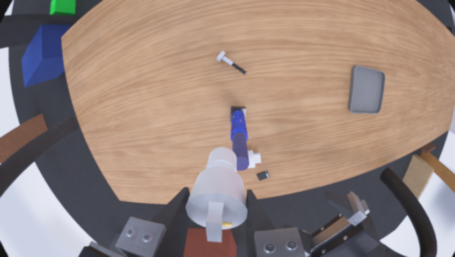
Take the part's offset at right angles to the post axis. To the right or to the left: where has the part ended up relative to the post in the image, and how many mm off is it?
To the left, 16 mm
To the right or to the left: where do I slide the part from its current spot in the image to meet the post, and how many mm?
To the right, 16 mm
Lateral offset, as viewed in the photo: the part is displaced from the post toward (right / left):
Left
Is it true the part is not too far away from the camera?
Yes
